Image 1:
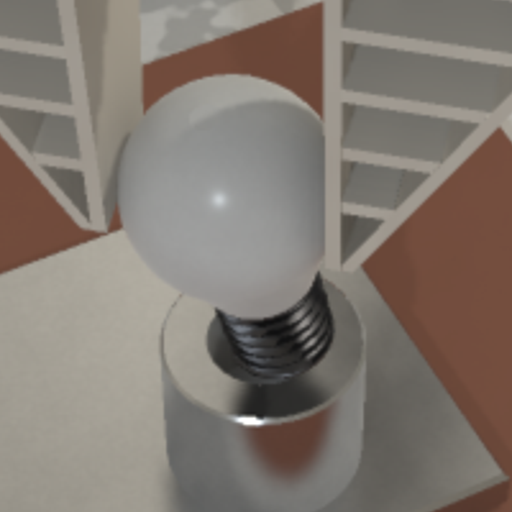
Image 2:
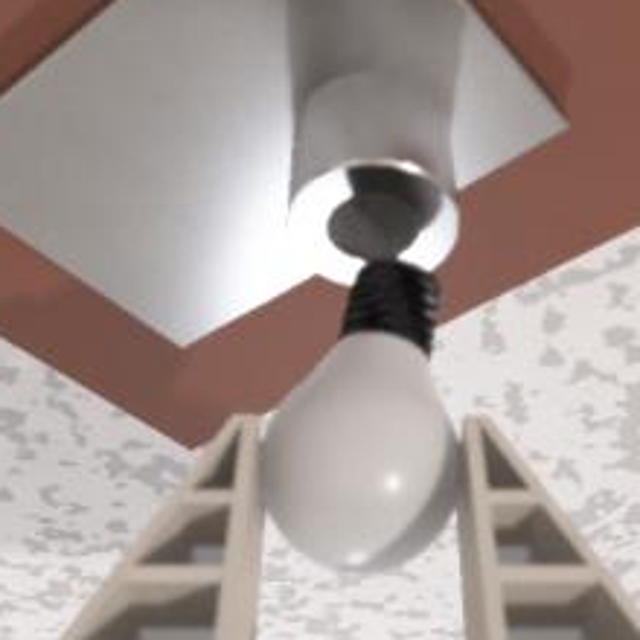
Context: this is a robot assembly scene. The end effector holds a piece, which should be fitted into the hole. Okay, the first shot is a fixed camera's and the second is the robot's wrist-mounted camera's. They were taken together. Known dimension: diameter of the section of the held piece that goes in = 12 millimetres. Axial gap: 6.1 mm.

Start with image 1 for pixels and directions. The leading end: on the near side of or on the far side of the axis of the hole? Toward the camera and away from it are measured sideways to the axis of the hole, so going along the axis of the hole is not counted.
Near side
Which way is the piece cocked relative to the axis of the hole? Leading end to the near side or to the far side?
Far side
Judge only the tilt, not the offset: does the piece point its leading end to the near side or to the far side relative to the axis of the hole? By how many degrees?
Far side, 4°
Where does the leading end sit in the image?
[283, 337]
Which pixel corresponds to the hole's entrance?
[263, 339]
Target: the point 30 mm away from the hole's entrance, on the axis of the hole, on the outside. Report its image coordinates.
[261, 154]
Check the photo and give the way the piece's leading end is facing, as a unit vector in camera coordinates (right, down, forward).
[0.19, 0.52, 0.83]
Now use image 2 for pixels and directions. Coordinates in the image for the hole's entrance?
[372, 228]
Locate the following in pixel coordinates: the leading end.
[397, 283]
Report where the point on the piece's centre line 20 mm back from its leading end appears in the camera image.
[370, 418]
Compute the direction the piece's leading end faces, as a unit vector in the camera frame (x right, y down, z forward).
[0.19, -0.74, 0.65]
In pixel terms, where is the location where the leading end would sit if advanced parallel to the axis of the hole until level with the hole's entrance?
[396, 250]
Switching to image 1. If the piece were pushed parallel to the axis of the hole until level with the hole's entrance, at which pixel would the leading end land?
[283, 371]
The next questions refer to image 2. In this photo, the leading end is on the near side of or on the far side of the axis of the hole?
Far side
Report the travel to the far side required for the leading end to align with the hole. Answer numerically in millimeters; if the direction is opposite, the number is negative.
-4
